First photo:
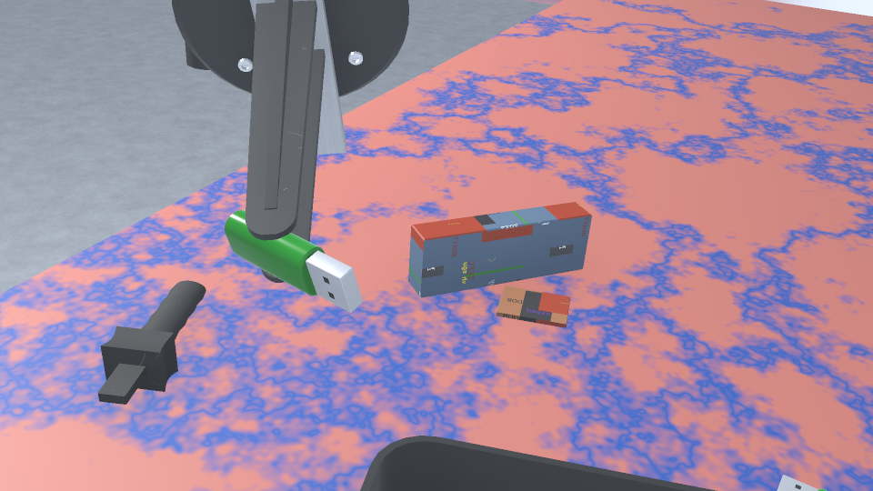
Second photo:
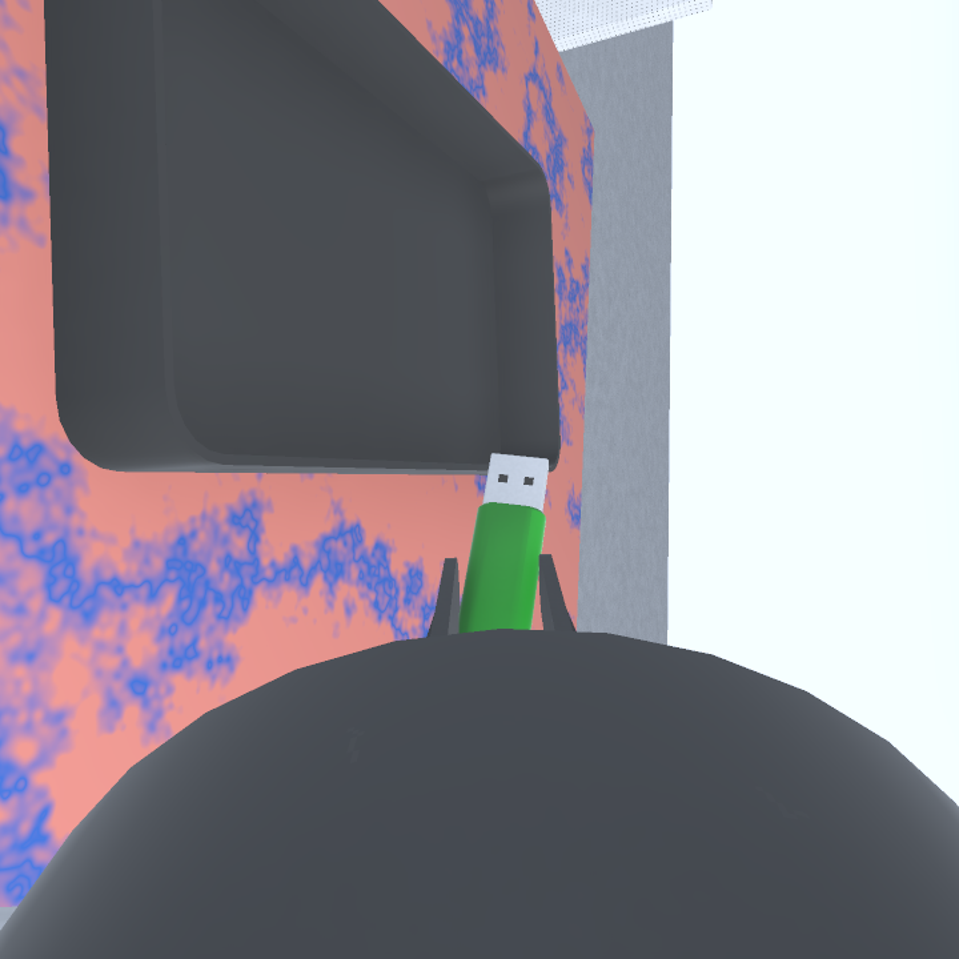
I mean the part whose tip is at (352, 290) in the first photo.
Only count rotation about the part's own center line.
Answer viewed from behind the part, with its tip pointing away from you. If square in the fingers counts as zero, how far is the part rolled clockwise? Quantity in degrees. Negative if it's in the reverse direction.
-2.9
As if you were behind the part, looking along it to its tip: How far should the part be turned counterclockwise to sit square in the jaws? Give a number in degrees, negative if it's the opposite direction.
-2.9
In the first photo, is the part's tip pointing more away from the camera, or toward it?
Toward
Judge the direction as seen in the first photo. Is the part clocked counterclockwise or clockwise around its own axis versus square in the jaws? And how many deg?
2.9° clockwise
